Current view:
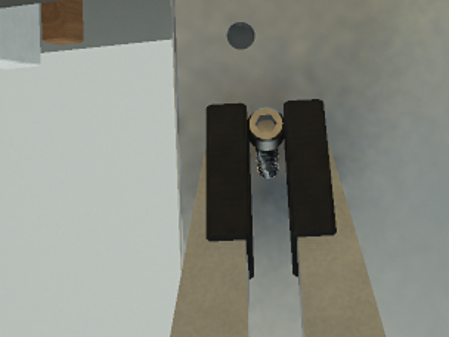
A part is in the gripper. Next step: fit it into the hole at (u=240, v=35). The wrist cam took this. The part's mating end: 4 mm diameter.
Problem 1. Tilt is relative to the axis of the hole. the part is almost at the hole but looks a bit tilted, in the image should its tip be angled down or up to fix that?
its tip should be angled up.
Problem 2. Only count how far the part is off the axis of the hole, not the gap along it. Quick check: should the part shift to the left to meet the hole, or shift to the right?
It should shift to the left.
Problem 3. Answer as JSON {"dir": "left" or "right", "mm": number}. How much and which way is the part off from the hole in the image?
{"dir": "right", "mm": 5}
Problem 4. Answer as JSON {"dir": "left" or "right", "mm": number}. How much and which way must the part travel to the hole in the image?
{"dir": "left", "mm": 5}
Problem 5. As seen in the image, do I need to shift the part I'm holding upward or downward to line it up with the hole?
upward
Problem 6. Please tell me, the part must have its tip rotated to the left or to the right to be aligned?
To the left.
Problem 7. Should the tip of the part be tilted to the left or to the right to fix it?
The tip should be tilted to the left.
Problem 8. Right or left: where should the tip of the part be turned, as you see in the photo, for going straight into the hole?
left
